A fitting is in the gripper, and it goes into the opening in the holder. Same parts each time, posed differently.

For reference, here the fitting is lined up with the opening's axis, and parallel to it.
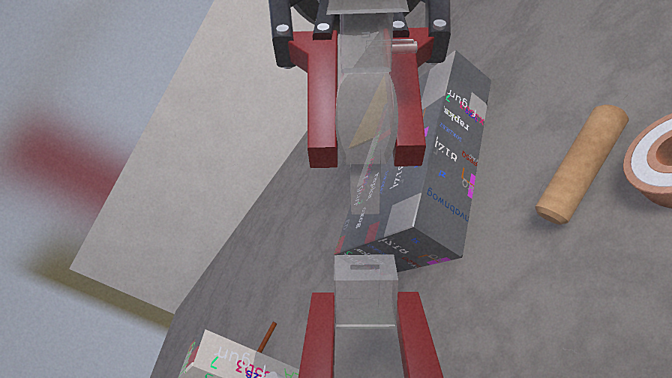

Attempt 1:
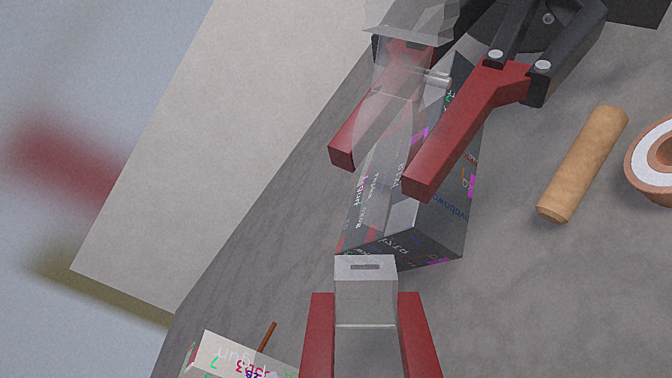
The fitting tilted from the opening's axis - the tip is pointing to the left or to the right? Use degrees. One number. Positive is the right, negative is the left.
-8.0

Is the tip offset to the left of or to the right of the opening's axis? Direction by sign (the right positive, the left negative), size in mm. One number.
2.1

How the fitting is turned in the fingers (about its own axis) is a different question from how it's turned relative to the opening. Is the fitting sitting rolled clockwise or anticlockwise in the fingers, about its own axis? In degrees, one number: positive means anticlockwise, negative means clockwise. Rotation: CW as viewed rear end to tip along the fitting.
4.3
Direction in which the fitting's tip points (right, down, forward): [-0.10, 0.84, 0.53]

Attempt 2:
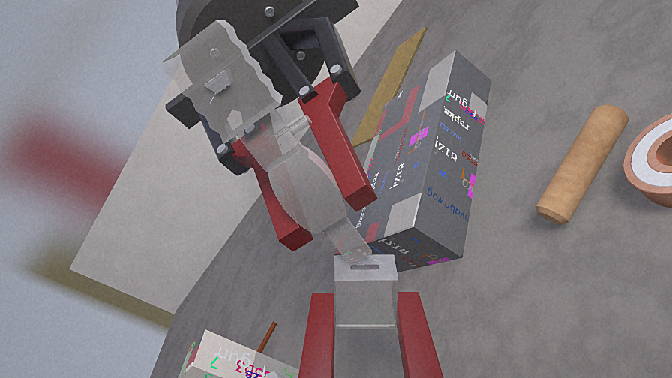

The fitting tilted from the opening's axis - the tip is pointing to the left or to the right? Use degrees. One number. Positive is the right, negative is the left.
31.7

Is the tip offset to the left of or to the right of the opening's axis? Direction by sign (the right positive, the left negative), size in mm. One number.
-1.3

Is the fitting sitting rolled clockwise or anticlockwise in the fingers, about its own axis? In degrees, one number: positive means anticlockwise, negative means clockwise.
0.0
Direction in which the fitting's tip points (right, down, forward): [0.55, 0.75, 0.37]

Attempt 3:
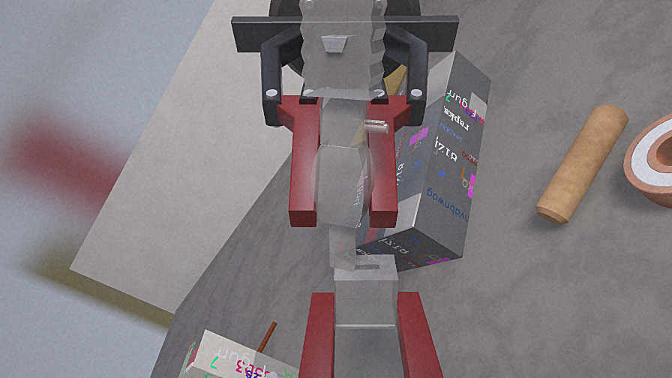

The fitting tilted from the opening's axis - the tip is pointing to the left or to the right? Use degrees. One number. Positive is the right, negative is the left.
-1.4

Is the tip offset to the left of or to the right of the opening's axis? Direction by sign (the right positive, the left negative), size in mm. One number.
-8.0

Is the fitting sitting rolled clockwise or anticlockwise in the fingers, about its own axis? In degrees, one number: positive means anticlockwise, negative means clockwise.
-19.8
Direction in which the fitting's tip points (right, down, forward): [0.01, 0.91, 0.41]
